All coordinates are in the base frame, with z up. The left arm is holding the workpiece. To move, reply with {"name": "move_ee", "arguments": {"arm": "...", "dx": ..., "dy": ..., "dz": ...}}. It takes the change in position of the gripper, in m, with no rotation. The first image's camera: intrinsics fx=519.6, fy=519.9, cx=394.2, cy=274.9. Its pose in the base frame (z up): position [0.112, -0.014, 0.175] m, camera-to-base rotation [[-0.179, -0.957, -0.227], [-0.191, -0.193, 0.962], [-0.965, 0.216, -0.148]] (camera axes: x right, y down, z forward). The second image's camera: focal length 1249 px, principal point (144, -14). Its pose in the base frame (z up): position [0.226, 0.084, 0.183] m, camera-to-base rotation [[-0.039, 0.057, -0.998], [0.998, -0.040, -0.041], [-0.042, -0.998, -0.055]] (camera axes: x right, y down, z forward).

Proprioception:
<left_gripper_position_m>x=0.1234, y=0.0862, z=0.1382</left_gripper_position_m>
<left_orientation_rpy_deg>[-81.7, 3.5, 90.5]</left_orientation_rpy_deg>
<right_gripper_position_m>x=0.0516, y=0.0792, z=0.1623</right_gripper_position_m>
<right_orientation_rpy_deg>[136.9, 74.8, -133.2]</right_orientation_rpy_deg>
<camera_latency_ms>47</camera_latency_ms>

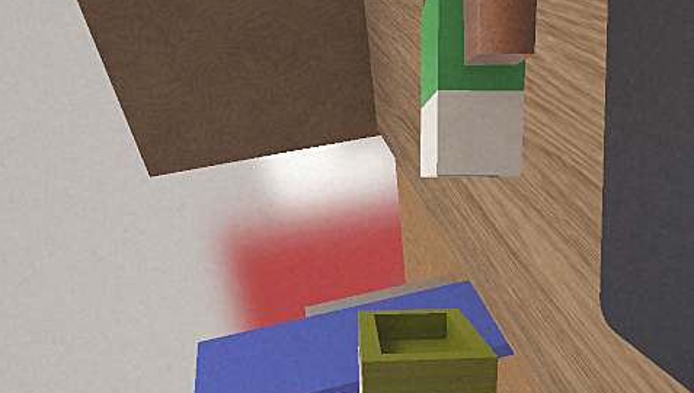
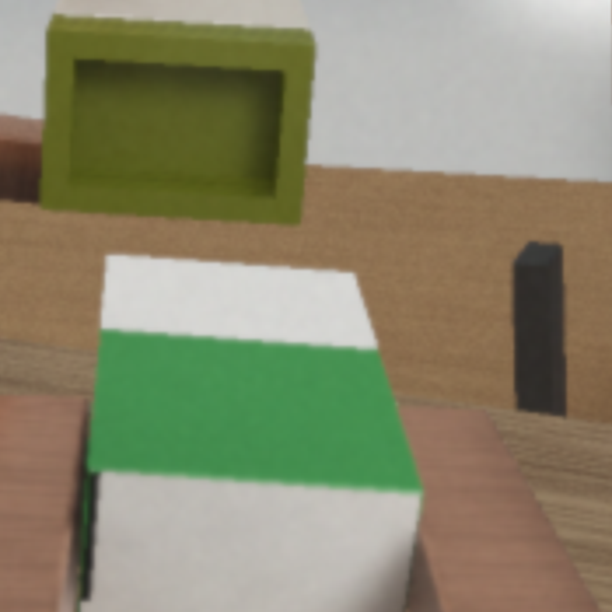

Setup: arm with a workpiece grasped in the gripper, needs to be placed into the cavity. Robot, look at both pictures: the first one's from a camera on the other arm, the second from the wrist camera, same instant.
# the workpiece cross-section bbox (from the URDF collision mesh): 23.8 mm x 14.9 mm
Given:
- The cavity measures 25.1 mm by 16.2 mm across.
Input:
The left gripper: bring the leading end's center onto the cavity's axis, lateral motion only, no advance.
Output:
{"name": "move_ee", "arguments": {"arm": "left", "dx": 0.0019, "dy": -0.0044, "dz": 0.0102}}
